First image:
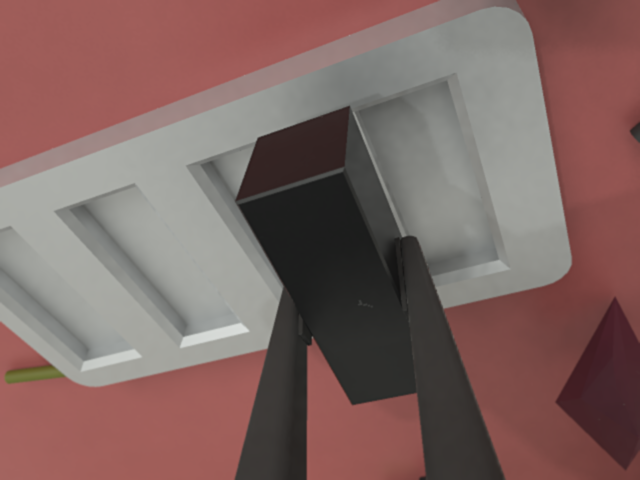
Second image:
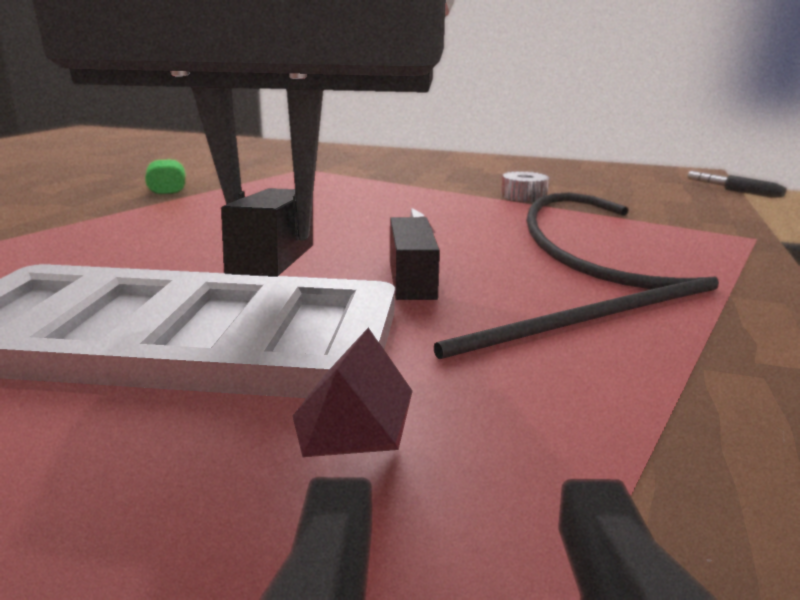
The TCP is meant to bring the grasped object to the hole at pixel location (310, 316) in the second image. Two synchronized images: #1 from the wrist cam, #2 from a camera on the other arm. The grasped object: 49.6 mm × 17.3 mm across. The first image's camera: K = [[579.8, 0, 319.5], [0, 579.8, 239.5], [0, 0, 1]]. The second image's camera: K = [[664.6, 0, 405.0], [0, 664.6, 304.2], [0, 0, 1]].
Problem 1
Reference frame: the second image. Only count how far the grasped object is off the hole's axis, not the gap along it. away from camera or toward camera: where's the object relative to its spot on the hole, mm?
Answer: away from camera, 15 mm

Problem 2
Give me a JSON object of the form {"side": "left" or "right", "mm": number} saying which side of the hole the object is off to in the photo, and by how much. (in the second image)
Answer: {"side": "left", "mm": 12}

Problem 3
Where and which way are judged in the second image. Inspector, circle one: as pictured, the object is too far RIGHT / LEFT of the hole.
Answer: Left

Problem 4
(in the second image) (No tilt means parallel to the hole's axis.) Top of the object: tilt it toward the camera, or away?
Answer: Toward

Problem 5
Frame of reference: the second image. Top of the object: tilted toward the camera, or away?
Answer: Away

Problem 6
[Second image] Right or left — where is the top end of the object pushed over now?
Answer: It is pushed over to the right.
